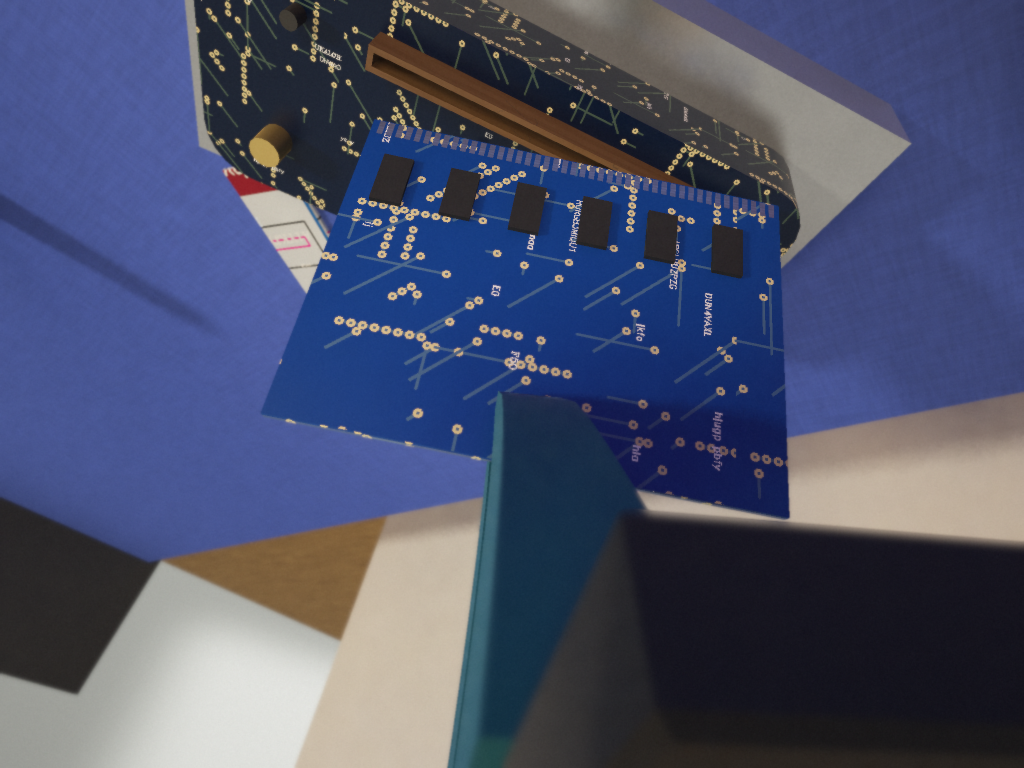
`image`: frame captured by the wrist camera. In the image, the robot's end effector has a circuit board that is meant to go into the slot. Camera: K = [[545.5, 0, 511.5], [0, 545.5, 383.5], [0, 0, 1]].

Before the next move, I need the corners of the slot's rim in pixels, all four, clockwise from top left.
[378, 55], [743, 233], [734, 242], [376, 68]
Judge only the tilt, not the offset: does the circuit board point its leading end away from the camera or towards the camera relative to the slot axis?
towards
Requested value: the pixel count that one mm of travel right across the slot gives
4.5
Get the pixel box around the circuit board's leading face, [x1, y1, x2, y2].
[385, 120, 768, 208]
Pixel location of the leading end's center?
[578, 165]
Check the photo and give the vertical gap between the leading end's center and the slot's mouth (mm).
2.9 mm
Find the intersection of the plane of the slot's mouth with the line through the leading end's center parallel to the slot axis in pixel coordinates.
[579, 158]
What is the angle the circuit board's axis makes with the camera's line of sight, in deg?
44°
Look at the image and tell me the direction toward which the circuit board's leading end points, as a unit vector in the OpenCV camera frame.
[0.17, -0.90, 0.41]
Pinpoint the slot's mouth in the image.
[568, 155]
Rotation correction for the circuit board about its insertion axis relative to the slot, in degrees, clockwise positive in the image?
+12
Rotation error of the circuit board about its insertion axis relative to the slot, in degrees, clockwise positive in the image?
-12
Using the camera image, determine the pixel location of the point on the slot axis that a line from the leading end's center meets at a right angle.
[567, 161]
